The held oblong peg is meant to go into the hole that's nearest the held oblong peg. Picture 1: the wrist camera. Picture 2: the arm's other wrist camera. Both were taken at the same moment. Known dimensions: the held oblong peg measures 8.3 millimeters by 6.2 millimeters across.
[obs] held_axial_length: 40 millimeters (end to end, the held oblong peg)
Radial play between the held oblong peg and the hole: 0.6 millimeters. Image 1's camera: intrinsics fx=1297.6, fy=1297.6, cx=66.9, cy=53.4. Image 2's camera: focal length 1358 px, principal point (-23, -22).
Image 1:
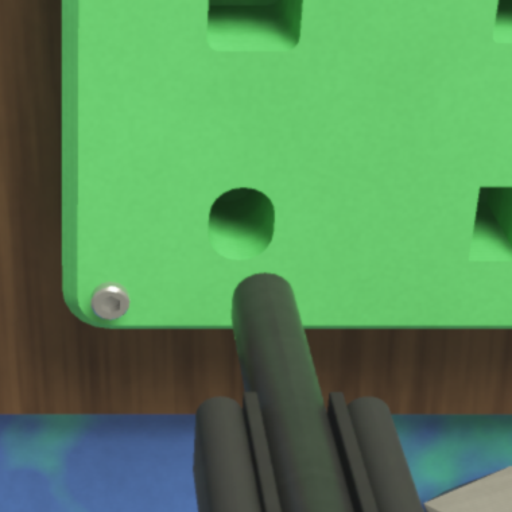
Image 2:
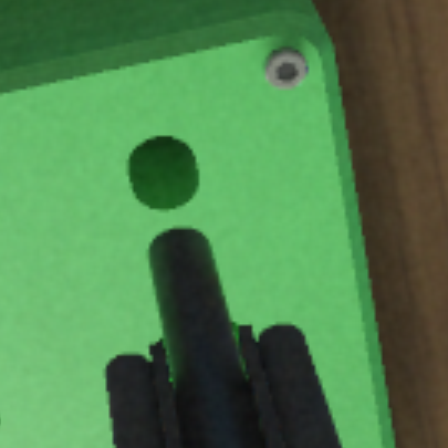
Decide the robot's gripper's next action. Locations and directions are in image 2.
It's lined up and straight, so push it straight in.
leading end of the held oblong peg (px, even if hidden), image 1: (261, 304)
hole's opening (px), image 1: (241, 224)
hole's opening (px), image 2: (163, 173)
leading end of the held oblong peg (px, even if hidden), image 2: (181, 259)
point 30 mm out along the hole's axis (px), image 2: (207, 360)
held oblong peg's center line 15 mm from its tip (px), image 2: (205, 363)
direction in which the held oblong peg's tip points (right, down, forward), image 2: [0.00, -0.42, 0.91]
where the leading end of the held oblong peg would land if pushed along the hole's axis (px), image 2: (161, 173)
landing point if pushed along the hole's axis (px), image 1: (243, 224)
